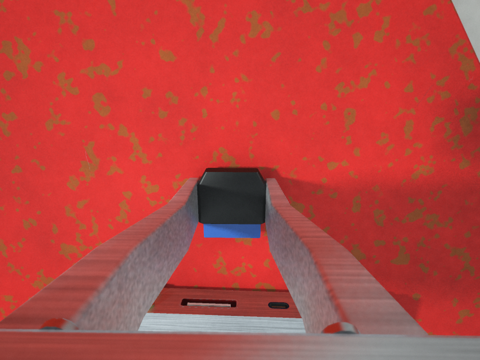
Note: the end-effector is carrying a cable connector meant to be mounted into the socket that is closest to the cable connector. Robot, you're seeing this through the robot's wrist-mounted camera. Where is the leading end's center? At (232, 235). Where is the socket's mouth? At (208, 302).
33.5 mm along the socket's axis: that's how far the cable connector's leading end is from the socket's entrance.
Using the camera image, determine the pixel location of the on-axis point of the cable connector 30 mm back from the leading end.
(231, 174)
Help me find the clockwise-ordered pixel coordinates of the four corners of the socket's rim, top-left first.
(182, 298), (236, 300), (236, 307), (180, 305)
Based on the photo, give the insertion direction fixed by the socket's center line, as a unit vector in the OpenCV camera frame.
[-0.03, 0.96, 0.27]
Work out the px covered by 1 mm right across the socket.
2.1
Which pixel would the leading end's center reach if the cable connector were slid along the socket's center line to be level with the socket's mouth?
(230, 296)
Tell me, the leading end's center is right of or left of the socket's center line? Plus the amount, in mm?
right, 11 mm
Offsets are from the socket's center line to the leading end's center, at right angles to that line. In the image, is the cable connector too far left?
No
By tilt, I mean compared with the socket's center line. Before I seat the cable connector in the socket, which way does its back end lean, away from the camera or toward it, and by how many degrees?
Toward the camera, by 2 degrees.
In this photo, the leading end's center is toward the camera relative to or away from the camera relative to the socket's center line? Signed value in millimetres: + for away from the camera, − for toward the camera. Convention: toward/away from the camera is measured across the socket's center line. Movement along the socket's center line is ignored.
4
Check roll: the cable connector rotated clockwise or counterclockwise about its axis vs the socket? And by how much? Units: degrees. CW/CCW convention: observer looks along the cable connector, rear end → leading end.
0 deg
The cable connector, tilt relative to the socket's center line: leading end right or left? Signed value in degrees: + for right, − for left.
2
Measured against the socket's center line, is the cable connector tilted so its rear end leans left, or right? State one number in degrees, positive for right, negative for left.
-2
